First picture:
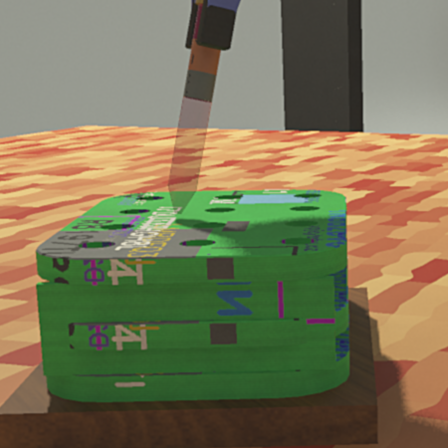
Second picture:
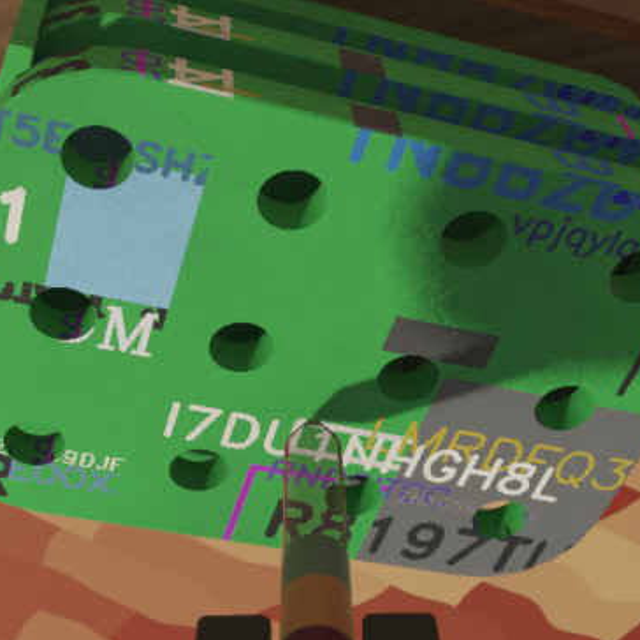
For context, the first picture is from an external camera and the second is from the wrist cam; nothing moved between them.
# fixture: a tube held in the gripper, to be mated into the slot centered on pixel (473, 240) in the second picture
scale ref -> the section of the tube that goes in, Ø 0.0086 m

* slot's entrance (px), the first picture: [301, 223]
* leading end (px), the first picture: [177, 213]
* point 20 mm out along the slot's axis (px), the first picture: [299, 154]
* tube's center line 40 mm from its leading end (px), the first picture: [200, 80]
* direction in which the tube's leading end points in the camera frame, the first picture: [-0.19, 0.98, 0.08]
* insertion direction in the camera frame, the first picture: [0.01, 0.98, 0.22]
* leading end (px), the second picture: [312, 423]
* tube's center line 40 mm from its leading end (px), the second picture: [315, 590]
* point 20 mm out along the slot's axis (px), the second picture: [504, 330]
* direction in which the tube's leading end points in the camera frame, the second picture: [0.02, -0.40, 0.91]
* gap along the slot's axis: 1.6 mm
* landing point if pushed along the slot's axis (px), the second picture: [311, 416]
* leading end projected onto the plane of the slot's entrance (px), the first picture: [178, 218]

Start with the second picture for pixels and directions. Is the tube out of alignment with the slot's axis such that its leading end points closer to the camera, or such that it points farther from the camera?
farther

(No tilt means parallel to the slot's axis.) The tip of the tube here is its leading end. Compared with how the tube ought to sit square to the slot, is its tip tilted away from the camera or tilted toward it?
Away from the camera

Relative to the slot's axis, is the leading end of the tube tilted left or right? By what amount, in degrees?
right, 1°

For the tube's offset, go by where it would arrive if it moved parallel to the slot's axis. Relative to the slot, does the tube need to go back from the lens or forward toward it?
Forward toward the lens, 27.0 mm.

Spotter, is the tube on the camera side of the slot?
No

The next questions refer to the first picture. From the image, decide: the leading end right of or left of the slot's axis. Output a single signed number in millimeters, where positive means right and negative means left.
-35.9
